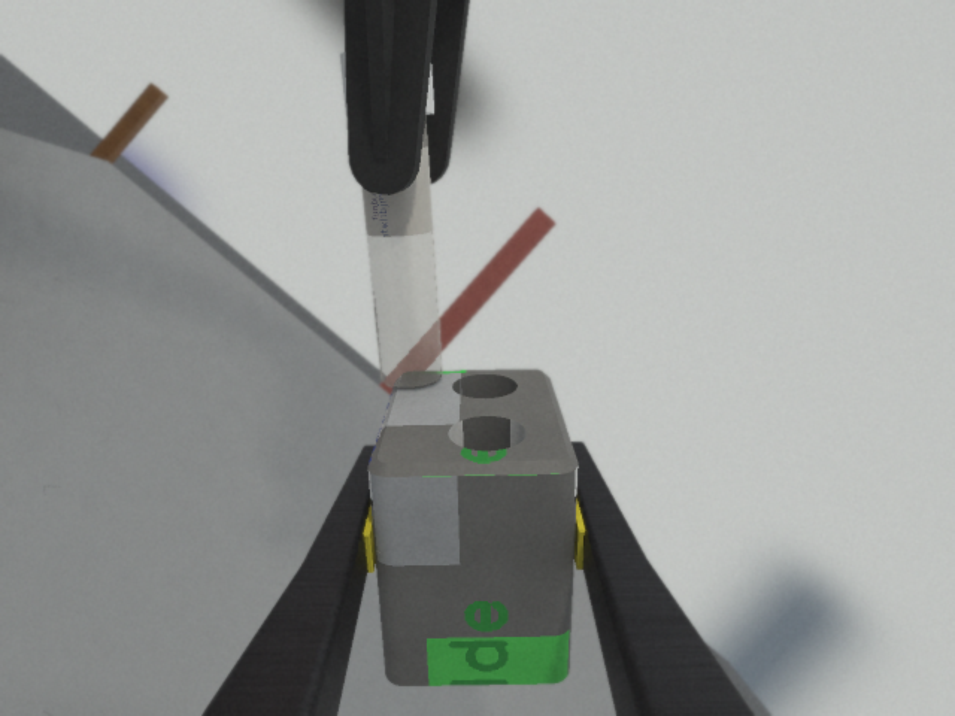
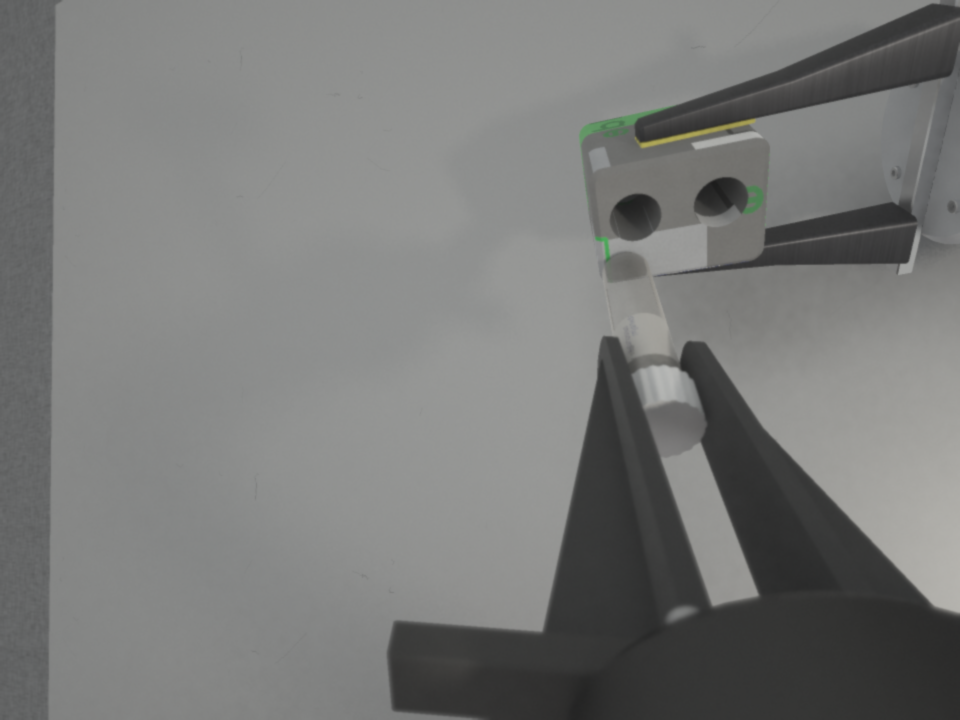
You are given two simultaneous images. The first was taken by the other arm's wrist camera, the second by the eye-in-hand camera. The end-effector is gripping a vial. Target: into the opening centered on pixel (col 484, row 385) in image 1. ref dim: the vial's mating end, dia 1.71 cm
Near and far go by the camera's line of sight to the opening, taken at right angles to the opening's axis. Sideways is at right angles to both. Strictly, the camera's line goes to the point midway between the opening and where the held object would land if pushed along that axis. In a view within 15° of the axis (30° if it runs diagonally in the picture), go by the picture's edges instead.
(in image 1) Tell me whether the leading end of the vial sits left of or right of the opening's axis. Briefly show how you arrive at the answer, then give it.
Leading end at (412, 379), opening at (484, 385)
Gap along the axis ≈ 0.4 mm
Pushed straight in, it lands at (412, 380)
Its miss has a component of 72.3 px left
Scale that way ≈ 3.64 px/mm
Offset = 72.3 / 3.64 = 19.9 mm
Answer: Left
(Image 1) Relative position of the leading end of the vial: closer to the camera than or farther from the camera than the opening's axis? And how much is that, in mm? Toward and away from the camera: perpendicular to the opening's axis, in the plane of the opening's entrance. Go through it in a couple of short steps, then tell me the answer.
Image 1: leading end at (412, 379), opening at (484, 385)
Image 2: leading end at (625, 271), opening at (635, 218)
Let g be the gap along the axis, d the offset away from image 1's camera, and s the offset to the right in image 1
s ≈ -19.9 mm
In image 1 it looks 2.1 mm out along the axis: 0.93 g + 0.37 d + 0.02 s = 2.1
In image 2 it looks -9.4 mm across the axis (right is positive): -0.99 d + 0.17 s = -9.4
Solving: g = 0.3 mm, d = 6.1 mm
Answer: 6.1 mm farther
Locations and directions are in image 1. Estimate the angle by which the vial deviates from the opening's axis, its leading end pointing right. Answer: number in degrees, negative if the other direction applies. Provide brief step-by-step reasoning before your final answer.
Leading end at (412, 379)
30 mm back along its center line: (403, 272)
If it were straight, that would be at (406, 272)
The difference has a component of 2.9 px left
At about 3.81 px/mm, that's 2.9 / 3.81 = 0.8 mm
Its rear end leans asin(0.8 / 30) = 2° that way, so its leading end points right
Answer: 2
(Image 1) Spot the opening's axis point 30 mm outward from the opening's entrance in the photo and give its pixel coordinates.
(483, 276)
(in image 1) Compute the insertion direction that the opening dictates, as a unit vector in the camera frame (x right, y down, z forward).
[0.02, 0.95, 0.33]
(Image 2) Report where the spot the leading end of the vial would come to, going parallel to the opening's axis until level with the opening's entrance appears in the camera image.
(625, 270)
